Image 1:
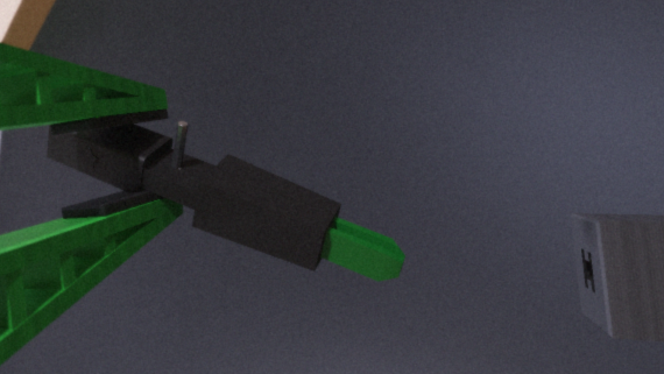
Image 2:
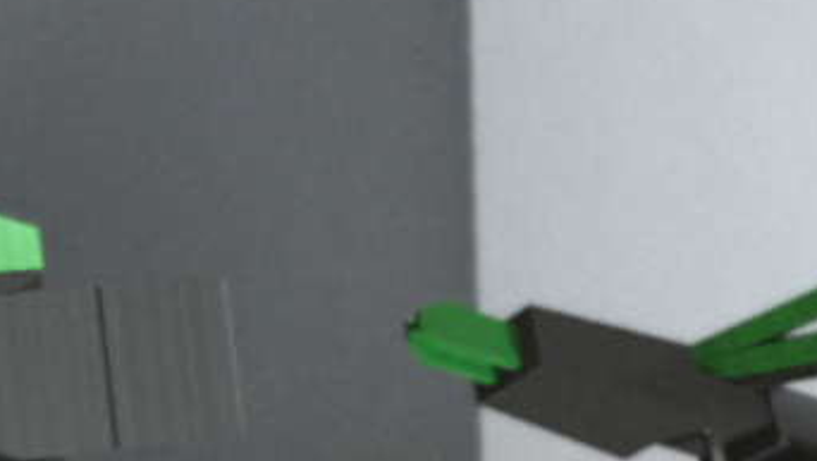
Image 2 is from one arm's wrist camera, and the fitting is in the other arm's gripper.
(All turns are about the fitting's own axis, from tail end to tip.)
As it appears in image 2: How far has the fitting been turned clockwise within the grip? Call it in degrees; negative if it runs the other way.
-17.0
